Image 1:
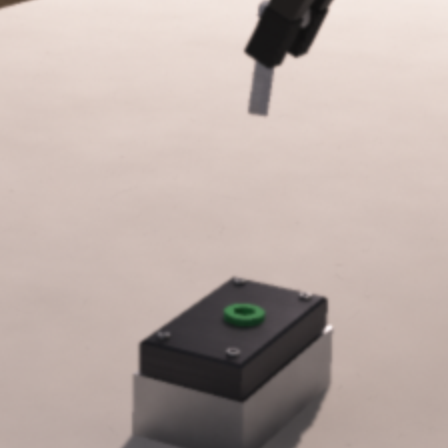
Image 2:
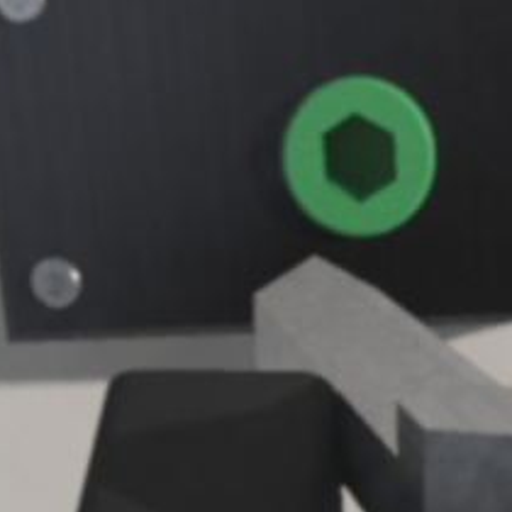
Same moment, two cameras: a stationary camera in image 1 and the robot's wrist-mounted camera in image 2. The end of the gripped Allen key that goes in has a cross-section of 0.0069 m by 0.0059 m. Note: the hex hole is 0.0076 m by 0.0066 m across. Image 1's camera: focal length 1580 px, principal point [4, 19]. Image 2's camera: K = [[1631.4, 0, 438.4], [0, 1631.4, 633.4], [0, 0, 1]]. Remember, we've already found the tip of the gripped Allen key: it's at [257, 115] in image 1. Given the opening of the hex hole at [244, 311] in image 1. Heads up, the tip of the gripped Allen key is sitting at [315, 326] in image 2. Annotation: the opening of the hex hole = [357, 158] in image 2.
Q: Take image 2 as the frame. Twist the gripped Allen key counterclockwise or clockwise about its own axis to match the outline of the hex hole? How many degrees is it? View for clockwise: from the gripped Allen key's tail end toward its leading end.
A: counterclockwise, 3°
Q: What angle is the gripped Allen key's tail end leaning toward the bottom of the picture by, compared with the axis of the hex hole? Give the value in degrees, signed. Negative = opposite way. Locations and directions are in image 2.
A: 0
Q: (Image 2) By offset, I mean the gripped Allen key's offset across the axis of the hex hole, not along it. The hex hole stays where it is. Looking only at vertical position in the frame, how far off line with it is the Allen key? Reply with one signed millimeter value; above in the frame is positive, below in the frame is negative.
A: -2 mm
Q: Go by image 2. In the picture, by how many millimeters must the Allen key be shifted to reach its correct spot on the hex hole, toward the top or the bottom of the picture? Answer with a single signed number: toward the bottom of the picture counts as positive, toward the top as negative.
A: -2 mm
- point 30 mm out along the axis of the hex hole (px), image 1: [246, 220]
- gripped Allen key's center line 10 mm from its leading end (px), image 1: [262, 82]
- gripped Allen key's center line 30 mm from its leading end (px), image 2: [486, 500]
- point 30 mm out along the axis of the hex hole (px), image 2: [330, 200]
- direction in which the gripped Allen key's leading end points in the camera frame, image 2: [-0.25, -0.35, 0.90]
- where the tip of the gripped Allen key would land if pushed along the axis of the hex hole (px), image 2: [378, 183]
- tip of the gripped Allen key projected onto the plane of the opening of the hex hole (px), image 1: [252, 310]
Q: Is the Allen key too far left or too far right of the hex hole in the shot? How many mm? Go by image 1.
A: Right, 3 mm
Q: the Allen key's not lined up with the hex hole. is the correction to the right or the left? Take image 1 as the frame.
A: to the left
